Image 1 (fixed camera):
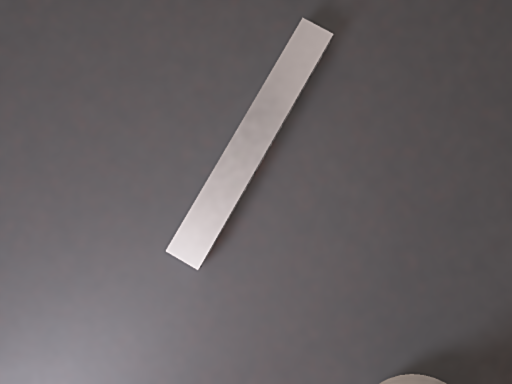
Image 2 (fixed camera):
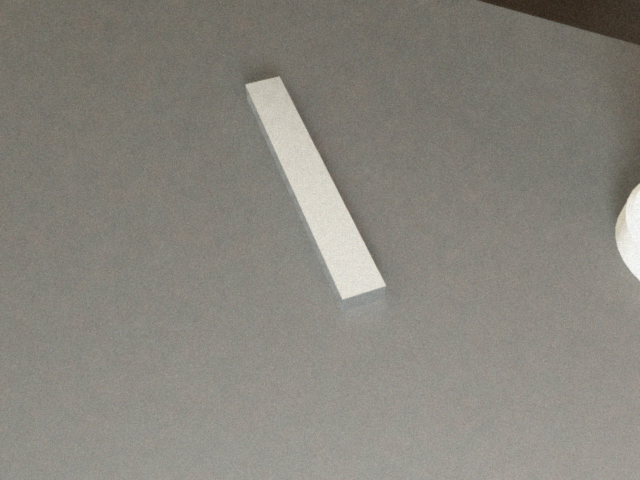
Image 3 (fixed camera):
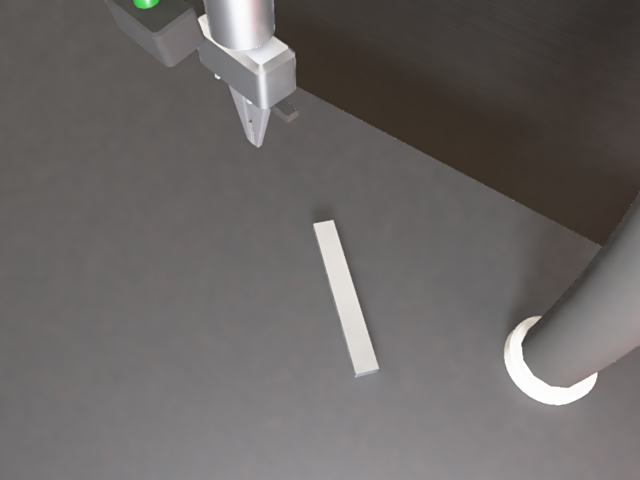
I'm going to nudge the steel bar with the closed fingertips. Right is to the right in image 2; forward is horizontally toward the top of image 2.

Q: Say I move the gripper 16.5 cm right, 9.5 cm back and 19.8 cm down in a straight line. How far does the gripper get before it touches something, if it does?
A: All the way
